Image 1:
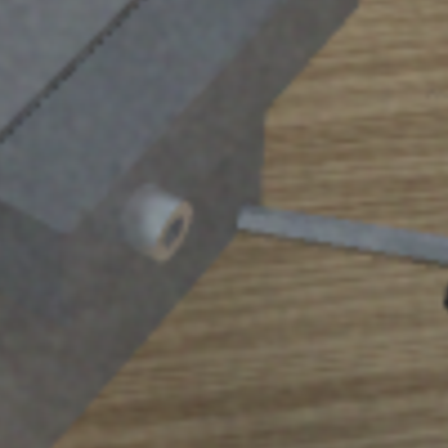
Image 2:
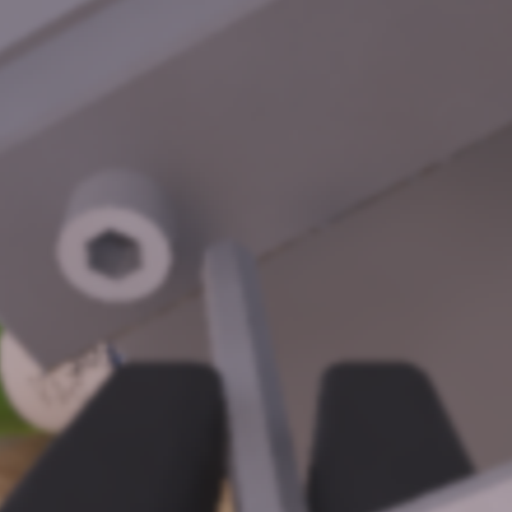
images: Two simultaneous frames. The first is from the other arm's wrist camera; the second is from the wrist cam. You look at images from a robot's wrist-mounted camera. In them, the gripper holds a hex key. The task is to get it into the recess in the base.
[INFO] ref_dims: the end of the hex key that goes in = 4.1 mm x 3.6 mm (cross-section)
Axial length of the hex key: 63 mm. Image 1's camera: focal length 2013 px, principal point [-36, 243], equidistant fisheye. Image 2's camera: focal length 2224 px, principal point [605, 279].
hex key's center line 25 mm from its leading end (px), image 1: [421, 248]
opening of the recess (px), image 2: [113, 255]
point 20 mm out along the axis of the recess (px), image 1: [303, 300]
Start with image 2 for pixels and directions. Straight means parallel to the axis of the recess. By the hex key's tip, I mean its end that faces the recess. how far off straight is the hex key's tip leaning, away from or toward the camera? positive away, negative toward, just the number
+17°
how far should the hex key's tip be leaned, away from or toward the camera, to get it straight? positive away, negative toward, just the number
-17°
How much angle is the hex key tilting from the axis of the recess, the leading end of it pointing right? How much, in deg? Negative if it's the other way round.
-4
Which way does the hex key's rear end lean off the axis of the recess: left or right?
right
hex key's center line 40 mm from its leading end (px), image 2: [259, 451]
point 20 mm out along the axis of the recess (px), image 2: [80, 404]
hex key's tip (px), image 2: [228, 263]
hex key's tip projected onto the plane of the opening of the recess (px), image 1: [211, 203]
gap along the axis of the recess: 5 mm
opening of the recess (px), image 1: [173, 232]
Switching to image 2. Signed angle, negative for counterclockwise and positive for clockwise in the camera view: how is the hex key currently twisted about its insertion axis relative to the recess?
13°
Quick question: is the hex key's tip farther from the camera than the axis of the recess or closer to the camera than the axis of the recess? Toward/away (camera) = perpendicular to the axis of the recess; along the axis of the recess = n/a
closer
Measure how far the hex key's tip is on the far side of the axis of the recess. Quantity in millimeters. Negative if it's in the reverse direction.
-4
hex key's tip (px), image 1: [240, 218]
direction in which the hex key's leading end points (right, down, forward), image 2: [-0.21, -0.29, 0.94]
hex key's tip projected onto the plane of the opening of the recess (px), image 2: [232, 231]
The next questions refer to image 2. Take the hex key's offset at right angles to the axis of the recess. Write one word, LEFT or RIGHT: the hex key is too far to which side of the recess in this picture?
RIGHT
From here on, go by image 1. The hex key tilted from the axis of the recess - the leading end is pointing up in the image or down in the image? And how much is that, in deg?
down, 17°
